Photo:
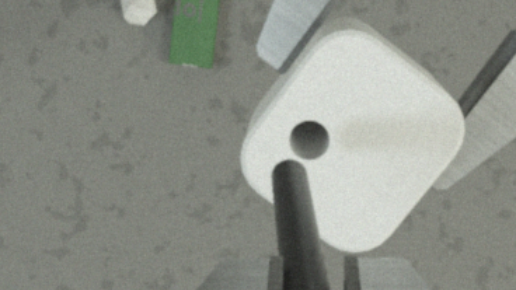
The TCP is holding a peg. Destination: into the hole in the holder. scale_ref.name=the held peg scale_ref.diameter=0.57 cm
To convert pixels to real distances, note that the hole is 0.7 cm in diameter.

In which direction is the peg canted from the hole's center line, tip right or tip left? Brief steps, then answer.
Tip at [289, 176]
30 mm back along its center line: [302, 262]
If it were straight, that would be at [283, 234]
The difference has a component of 18.2 px right
At about 7.99 px/mm, that's 18.2 / 7.99 = 2.3 mm
Its back end leans asin(2.3 / 30) = 4° that way, so its tip points left
=> Left
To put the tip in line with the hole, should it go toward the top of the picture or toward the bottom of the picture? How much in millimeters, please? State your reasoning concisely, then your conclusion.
Tip at [289, 176], hole at [309, 140]
Gap along the axis ≈ 17.1 mm
Pushed straight in, it lands at [291, 152]
Its miss has a component of 12.5 px toward the bottom of the picture
Scale that way ≈ 5.69 px/mm
Offset = 12.5 / 5.69 = 2.2 mm
=> Up, 2.2 mm
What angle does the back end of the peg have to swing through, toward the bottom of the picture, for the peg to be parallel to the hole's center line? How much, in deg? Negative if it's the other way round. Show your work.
Tip at [289, 176]
30 mm back along its center line: [302, 262]
If it were straight, that would be at [283, 234]
The difference has a component of 29.5 px toward the bottom of the picture
At about 7.59 px/mm, that's 29.5 / 7.59 = 3.9 mm
Its back end leans asin(3.9 / 30) = 7° that way, so its tip points toward the top of the picture
=> -7
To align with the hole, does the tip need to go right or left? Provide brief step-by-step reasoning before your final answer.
Tip at [289, 176], hole at [309, 140]
Gap along the axis ≈ 17.1 mm
Pushed straight in, it lands at [291, 152]
Its miss has a component of 17.9 px left
Scale that way ≈ 5.81 px/mm
Offset = 17.9 / 5.81 = 3.1 mm
=> Right
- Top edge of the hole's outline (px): [309, 120]
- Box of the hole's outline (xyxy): [289, 120, 329, 160]
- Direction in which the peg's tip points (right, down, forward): [-0.08, -0.39, 0.92]
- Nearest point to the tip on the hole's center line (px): [309, 162]
